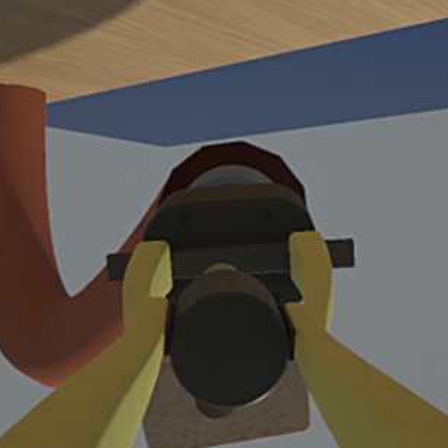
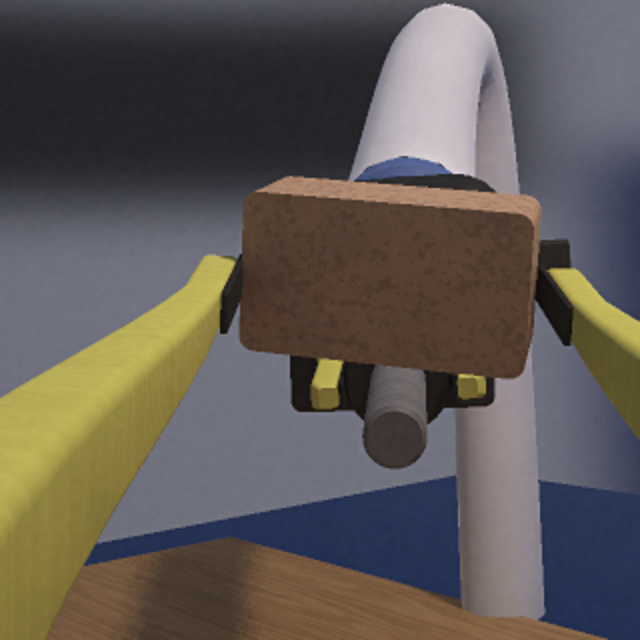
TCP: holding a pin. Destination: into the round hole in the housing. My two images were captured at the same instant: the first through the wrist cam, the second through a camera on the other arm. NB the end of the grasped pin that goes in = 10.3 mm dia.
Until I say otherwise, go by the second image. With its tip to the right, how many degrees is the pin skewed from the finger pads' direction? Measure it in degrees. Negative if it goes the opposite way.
0.0
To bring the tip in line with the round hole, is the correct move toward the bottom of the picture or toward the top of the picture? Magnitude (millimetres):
Up, 28 mm
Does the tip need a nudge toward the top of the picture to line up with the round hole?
Yes
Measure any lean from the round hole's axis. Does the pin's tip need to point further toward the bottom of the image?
Yes
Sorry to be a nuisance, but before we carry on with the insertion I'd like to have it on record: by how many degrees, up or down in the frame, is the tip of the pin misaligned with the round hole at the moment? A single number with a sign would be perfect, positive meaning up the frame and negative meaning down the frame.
+2.8°
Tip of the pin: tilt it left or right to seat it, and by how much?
Left by 10.2°
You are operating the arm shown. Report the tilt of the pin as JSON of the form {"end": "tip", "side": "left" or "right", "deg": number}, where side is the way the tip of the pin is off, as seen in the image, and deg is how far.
{"end": "tip", "side": "right", "deg": 10.2}
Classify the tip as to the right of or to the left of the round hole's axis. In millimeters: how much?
Right, 1 mm
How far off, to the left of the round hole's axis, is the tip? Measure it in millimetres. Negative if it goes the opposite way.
-1
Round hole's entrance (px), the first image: [217, 396]
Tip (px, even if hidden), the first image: [221, 285]
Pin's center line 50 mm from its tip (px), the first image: [229, 349]
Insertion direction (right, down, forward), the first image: [-0.22, -0.13, 0.97]
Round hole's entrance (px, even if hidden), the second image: [385, 267]
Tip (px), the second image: [394, 438]
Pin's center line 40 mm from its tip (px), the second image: [398, 369]
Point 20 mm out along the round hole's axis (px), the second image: [409, 241]
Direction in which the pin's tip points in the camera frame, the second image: [0.00, 0.05, -1.00]
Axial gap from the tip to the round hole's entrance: 3 mm
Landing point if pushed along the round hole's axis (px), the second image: [390, 446]
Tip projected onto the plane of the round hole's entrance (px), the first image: [218, 281]
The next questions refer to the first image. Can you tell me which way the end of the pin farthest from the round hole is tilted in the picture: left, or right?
Left
